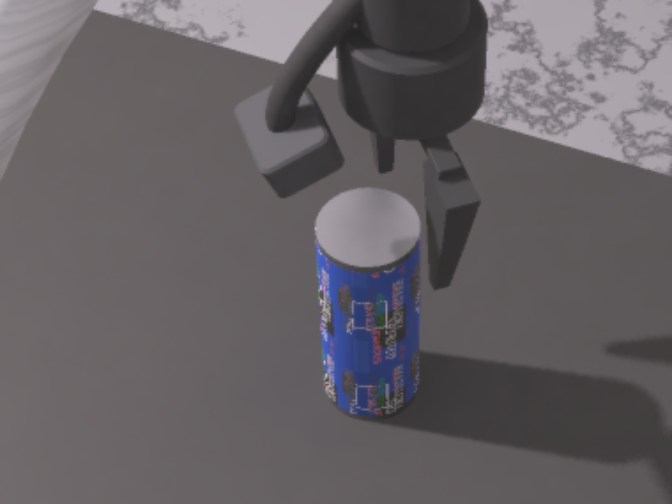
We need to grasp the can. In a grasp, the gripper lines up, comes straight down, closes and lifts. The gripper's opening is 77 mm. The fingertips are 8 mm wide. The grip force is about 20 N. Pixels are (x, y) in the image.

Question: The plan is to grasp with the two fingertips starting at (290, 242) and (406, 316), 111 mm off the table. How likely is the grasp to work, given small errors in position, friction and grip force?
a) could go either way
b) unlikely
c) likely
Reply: a
